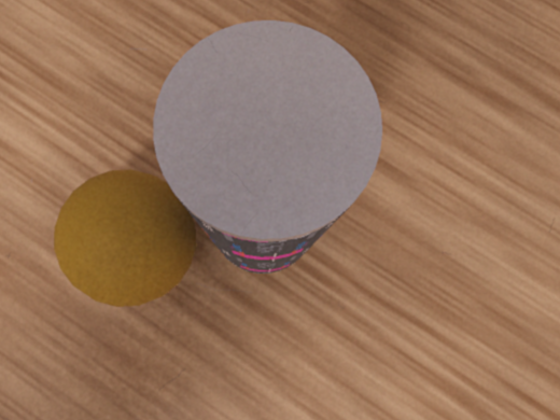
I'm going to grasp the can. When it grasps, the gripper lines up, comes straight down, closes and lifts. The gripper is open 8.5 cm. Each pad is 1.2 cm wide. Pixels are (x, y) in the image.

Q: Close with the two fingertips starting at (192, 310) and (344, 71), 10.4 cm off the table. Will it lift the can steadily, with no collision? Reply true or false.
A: true
